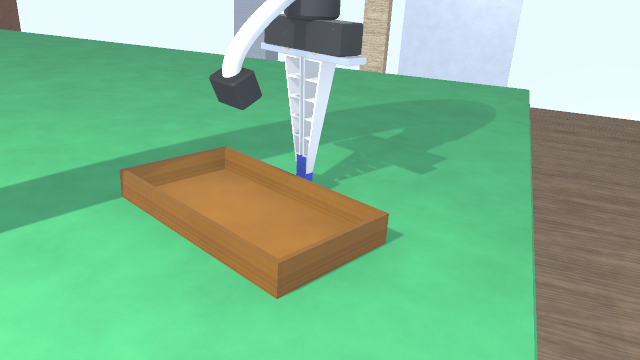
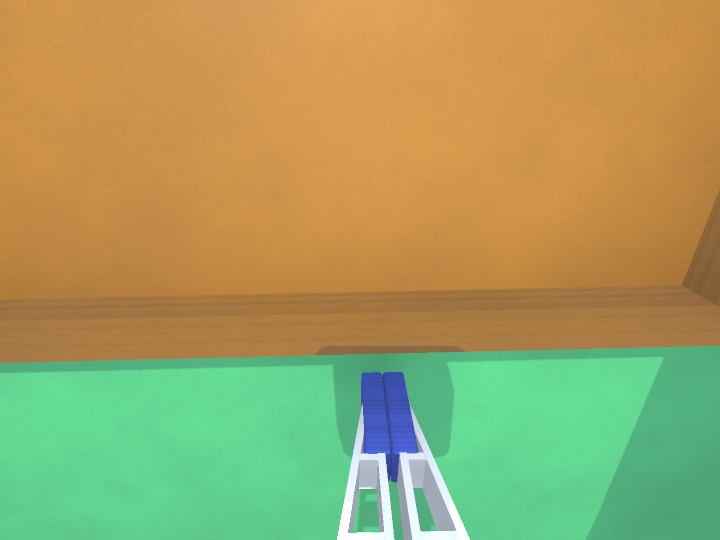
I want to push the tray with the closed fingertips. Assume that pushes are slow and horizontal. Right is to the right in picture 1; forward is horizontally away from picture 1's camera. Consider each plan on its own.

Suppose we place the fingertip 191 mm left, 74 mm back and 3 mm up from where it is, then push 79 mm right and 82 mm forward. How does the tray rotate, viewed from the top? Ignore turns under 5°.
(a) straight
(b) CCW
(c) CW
c

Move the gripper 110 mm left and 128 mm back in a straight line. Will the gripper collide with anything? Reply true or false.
true

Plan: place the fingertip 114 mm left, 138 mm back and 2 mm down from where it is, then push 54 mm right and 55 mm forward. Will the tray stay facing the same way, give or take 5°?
Yes
